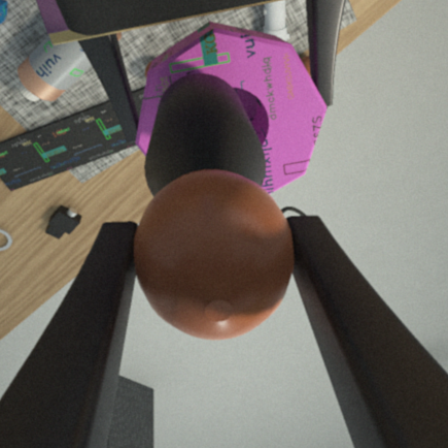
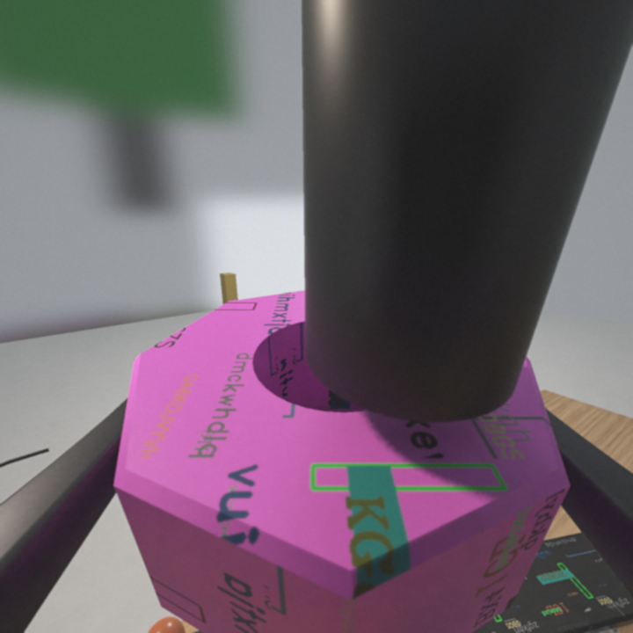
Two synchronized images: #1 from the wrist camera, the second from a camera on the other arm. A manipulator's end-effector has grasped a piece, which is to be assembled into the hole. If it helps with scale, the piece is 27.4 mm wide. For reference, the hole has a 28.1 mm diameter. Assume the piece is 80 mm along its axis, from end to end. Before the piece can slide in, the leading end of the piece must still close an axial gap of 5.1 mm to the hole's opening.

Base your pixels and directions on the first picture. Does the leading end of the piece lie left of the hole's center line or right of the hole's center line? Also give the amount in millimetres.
left, 8.3 mm
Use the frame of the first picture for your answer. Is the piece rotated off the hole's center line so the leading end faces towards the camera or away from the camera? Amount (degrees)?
away, 1 degree
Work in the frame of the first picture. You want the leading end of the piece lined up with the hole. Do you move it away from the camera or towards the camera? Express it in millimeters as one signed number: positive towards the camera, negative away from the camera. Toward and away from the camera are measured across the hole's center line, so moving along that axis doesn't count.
-8.2
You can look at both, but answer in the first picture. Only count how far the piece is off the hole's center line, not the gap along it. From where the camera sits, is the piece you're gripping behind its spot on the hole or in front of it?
In front
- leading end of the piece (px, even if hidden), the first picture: (199, 114)
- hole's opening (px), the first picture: (228, 126)
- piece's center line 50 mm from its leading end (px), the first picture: (207, 191)
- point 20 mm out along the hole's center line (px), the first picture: (235, 150)
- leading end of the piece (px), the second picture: (403, 353)
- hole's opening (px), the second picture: (337, 354)
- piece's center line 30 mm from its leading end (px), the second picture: (440, 95)
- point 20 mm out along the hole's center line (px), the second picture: (341, 233)
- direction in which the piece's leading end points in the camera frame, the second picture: [-0.01, 0.90, 0.44]
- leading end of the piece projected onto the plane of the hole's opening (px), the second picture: (399, 383)
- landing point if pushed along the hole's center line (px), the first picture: (199, 109)
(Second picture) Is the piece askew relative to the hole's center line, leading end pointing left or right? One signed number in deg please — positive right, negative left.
0
